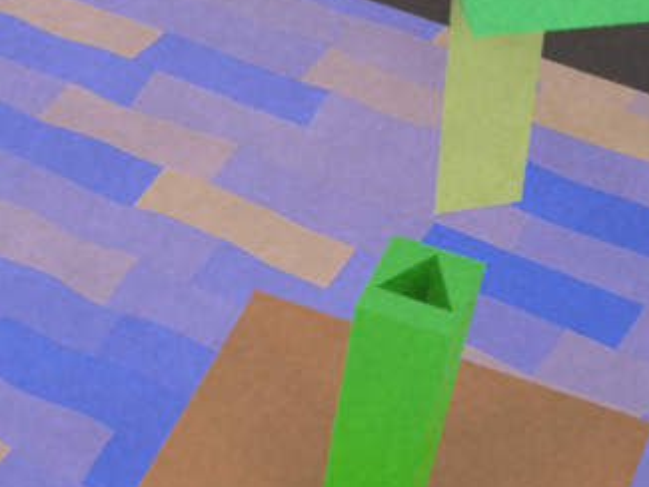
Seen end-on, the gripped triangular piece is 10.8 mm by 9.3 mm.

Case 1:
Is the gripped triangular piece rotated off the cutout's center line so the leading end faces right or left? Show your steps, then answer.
Leading end at [471, 191]
20 mm back along its center line: [484, 59]
If it were straight, that would be at [502, 63]
The difference has a component of 17.7 px left
At about 8.86 px/mm, that's 17.7 / 8.86 = 2.0 mm
Its tail end leans asin(2.0 / 20) = 6° that way, so its leading end points right
=> right
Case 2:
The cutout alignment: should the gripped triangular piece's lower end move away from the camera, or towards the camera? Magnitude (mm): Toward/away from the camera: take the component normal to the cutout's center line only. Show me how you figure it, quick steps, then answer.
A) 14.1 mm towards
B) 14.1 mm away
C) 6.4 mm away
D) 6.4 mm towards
Leading end at [471, 191], cutout at [421, 284]
Gap along the axis ≈ 24.3 mm
Pushed straight in, it lands at [439, 321]
Its miss has a component of 33.3 px towards the camera
Scale that way ≈ 5.2 px/mm
Offset = 33.3 / 5.2 = 6.4 mm
=> C
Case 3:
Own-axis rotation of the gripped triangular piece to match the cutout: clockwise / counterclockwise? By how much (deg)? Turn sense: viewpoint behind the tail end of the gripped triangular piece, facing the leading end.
clockwise, 33°
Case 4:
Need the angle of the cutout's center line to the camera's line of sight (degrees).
45°
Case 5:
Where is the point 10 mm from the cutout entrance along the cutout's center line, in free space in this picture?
[432, 233]
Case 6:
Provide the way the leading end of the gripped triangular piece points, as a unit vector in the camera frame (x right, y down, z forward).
[0.14, 0.63, 0.76]
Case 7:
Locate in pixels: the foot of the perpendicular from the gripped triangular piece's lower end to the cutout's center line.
[450, 153]
